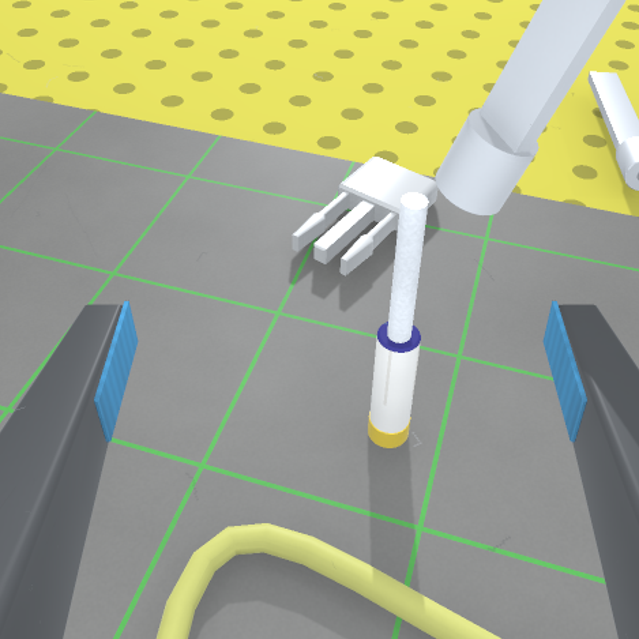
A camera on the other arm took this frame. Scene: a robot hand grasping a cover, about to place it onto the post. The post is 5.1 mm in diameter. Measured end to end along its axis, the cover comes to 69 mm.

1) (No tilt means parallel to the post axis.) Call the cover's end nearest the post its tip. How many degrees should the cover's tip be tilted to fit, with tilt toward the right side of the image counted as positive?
18°

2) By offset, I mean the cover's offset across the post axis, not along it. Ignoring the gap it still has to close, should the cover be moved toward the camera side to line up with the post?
Yes

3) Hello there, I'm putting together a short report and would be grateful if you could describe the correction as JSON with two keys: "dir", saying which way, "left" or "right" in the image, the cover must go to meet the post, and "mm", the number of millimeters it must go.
{"dir": "left", "mm": 9.4}
